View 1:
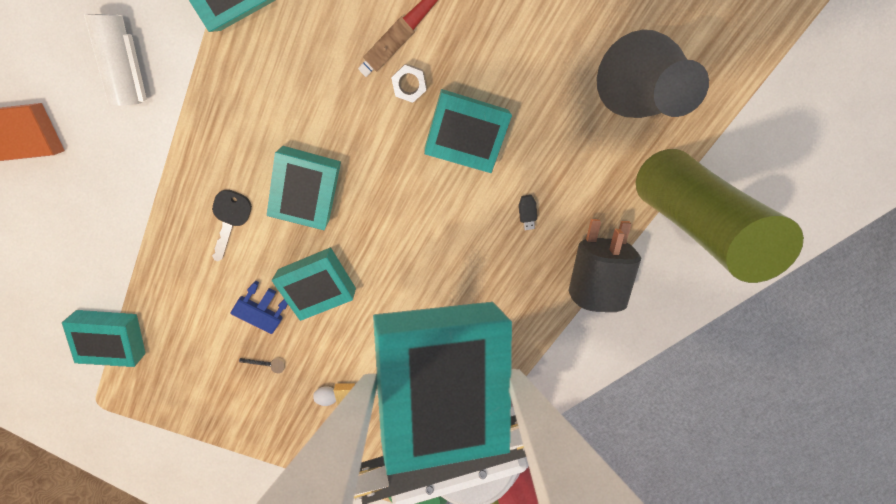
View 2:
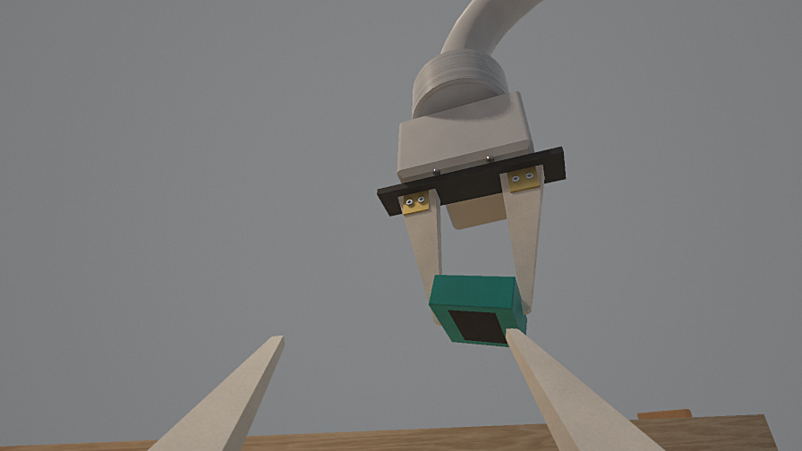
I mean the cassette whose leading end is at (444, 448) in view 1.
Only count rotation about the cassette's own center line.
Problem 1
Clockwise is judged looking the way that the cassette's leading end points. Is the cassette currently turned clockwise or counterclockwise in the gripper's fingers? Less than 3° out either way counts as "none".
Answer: Counterclockwise
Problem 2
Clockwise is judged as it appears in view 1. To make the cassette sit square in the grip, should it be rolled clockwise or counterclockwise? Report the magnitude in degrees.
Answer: 12° clockwise
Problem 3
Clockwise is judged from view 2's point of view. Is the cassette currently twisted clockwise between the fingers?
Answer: Yes
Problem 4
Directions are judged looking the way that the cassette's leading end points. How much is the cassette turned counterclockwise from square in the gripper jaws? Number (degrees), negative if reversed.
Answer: 12
